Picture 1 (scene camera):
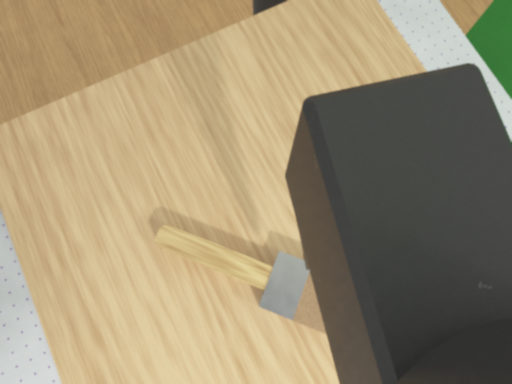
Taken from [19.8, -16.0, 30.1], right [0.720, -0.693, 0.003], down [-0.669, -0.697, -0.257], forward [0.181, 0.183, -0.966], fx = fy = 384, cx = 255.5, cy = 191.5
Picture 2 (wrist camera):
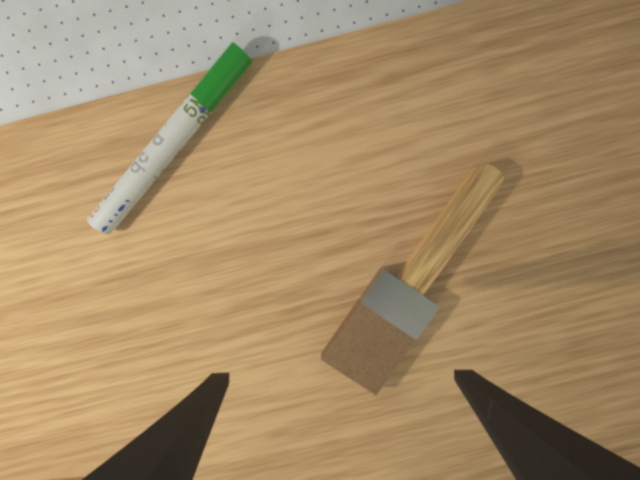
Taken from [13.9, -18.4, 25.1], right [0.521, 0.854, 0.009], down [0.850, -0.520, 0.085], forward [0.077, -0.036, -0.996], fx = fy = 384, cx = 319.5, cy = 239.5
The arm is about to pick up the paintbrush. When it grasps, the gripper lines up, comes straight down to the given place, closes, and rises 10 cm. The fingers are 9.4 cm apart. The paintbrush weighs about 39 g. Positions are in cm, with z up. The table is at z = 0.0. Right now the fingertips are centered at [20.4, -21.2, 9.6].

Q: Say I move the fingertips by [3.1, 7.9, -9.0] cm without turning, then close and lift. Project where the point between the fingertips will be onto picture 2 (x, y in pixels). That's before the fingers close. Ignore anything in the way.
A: [461, 293]

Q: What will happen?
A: A finger hits the paintbrush on the way in.

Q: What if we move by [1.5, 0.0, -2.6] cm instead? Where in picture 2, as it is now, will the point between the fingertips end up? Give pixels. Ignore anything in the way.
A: [354, 378]

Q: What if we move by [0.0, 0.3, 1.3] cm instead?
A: [352, 386]

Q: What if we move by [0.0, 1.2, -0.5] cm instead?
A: [365, 356]

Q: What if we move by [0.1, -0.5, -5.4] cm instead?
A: [329, 338]

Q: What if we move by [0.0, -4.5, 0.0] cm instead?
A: [250, 430]

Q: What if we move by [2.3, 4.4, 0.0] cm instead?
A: [461, 366]

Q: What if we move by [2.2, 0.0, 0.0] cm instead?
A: [368, 418]

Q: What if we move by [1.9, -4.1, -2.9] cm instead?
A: [288, 423]
